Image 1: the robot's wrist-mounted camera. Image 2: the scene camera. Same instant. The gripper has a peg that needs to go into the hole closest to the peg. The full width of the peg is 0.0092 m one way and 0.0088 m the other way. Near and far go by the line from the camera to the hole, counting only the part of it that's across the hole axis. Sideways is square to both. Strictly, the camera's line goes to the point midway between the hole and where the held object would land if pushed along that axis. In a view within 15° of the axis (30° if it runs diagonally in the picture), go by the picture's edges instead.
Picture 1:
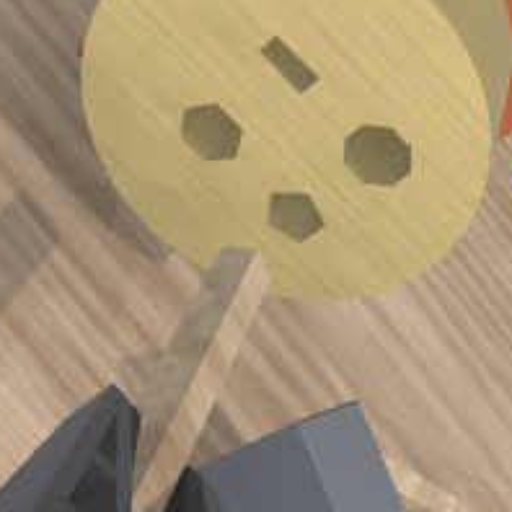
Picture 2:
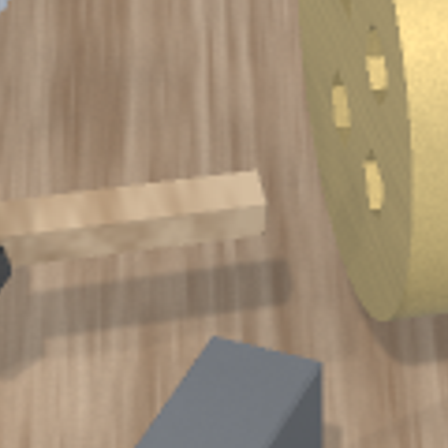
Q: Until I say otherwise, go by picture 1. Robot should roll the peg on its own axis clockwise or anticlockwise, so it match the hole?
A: anticlockwise
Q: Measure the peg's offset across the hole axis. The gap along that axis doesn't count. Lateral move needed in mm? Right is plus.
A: 3.2 mm
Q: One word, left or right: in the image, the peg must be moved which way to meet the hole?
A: right
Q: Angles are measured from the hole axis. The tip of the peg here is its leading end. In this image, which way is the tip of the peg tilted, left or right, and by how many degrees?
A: Left, 2 degrees
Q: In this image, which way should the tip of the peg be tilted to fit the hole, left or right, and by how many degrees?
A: Right, 2 degrees
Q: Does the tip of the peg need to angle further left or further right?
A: Further right
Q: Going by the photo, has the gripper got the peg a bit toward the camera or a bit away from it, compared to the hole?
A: A bit away from the camera, 1.3 mm.
